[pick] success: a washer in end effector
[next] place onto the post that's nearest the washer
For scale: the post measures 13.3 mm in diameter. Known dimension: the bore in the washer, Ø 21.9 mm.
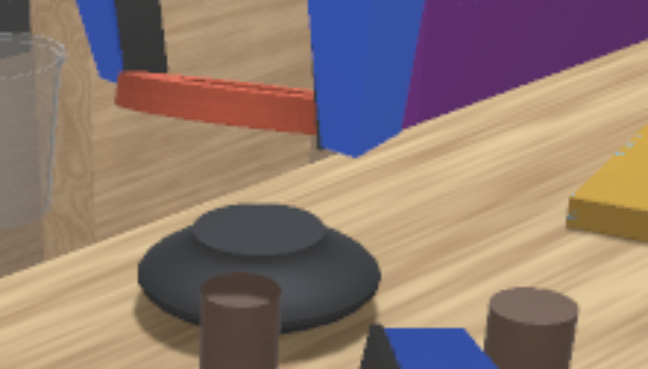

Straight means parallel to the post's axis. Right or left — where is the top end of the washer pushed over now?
It is pushed over to the right.
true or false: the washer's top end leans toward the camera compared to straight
false
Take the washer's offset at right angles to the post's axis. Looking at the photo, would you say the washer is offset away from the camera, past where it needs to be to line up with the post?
Yes
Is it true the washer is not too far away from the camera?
No
